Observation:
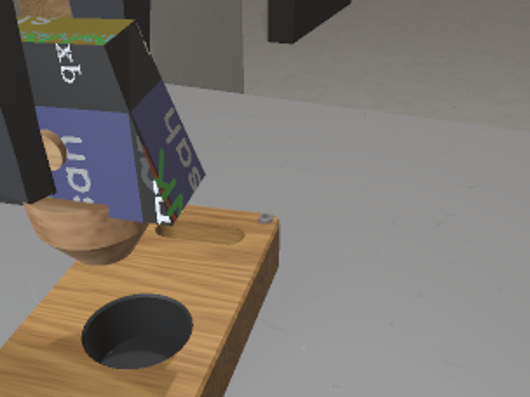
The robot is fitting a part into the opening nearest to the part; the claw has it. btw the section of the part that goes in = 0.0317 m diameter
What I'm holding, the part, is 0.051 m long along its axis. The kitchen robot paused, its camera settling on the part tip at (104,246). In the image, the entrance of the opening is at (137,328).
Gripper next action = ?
Swing the part's back end 3° to the far side, pivoting on its tip. Move the part 3.3 mm right and 4.2 mm to the near side. Then slide it straight in.

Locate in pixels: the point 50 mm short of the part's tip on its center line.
(45,37)

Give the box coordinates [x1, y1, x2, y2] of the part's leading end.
[73, 227, 135, 265]

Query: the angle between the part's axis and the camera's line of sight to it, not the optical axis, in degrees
56°

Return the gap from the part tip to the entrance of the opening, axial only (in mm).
27.6 mm

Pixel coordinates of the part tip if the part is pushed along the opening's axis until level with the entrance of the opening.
(124,322)

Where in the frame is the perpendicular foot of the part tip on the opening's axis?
(119,251)
